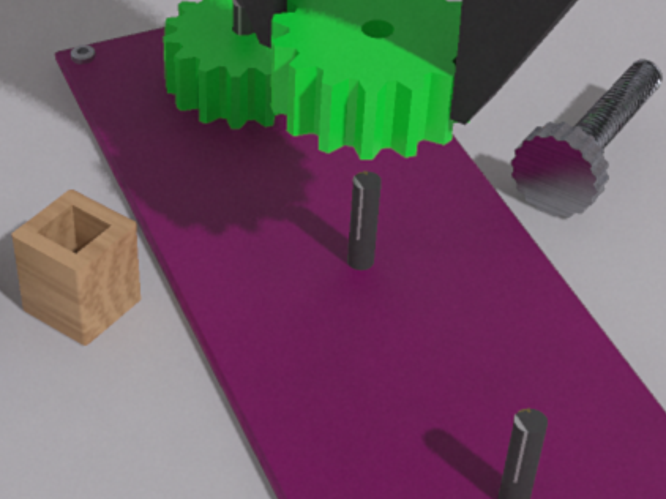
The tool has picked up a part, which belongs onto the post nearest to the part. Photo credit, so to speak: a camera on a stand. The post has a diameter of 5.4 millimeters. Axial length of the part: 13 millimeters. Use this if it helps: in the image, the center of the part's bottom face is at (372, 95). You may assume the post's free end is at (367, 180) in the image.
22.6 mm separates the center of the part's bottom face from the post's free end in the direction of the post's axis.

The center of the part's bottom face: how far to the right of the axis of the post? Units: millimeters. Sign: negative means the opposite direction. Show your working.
Bottom at (372, 95), post at (367, 180)
Gap along the axis ≈ 22.6 mm
Pushed straight on, it lands at (364, 196)
Its miss has a component of 1.8 px left
Scale that way ≈ 5.35 px/mm
Offset = 1.8 / 5.35 = 0.3 mm
Answer: -0.3
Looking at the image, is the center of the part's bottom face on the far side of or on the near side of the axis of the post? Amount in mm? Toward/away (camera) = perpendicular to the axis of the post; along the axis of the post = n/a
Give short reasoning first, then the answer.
Bottom at (372, 95), post at (367, 180)
Gap along the axis ≈ 22.6 mm
Pushed straight on, it lands at (364, 196)
Its miss has a component of 16.7 px to the near side
Scale that way ≈ 3.4 px/mm
Offset = 16.7 / 3.4 = 4.9 mm
Answer: near side, 4.9 mm
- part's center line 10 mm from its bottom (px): (376, 46)
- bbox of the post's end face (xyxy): [353, 171, 381, 189]
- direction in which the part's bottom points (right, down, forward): [0.05, 0.65, 0.76]
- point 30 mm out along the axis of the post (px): (378, 43)
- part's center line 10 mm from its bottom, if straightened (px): (376, 46)
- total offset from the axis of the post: 4.9 mm
